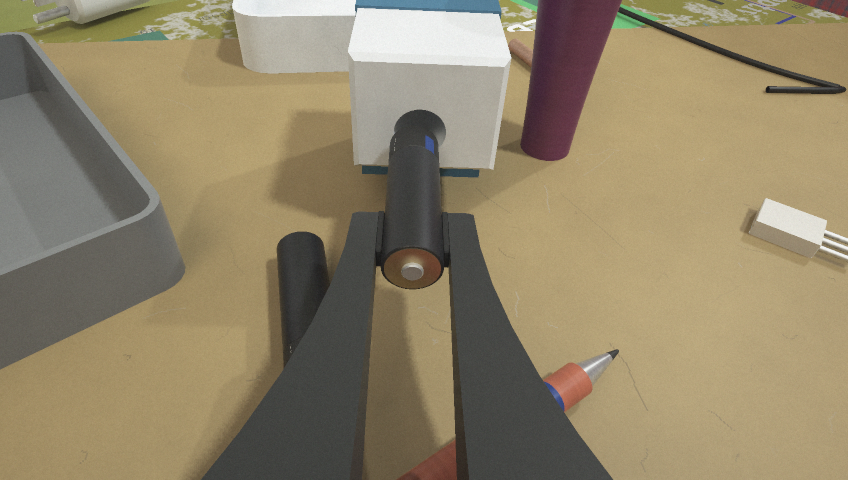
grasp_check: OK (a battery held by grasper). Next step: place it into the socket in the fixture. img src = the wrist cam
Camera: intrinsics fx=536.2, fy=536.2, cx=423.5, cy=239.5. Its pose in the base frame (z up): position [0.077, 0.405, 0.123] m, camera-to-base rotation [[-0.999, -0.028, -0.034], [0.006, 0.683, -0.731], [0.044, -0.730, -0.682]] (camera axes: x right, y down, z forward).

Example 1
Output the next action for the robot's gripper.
Move the battery 1.7 mm right and 3.4 mm towards the camera. Then push it straight in.
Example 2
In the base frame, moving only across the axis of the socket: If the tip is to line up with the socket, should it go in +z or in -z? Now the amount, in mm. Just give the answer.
3.4 mm +z
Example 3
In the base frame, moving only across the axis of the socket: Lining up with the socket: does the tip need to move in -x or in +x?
-x
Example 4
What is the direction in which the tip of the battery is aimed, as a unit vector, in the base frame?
[0.00, -1.00, 0.00]
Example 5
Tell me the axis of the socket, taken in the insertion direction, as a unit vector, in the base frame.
[0.00, -1.00, 0.00]
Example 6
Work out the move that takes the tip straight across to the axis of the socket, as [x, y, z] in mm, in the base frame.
[-1.6, 0.0, 3.4]
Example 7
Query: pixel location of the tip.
(414, 146)
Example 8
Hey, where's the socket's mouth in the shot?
(419, 133)
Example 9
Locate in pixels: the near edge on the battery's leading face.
(414, 124)
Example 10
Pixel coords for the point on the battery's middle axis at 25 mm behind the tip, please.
(413, 199)
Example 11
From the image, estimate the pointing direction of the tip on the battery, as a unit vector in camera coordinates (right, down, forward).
[-0.01, -0.68, 0.73]
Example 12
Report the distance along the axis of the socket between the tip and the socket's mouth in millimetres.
1.7 mm
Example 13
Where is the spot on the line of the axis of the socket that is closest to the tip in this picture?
(419, 136)
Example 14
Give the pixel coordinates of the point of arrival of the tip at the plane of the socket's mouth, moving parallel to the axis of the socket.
(414, 142)
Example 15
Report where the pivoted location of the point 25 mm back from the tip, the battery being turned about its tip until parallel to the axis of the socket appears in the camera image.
(413, 199)
